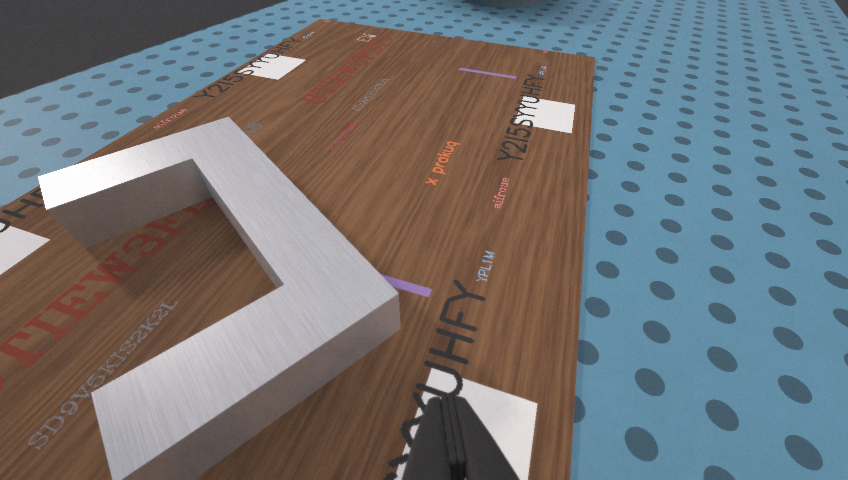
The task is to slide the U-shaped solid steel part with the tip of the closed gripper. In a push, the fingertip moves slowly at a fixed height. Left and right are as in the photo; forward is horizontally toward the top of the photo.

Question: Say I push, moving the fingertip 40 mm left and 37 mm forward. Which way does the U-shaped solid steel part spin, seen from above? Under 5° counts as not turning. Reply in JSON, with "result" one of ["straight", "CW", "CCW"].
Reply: {"result": "straight"}
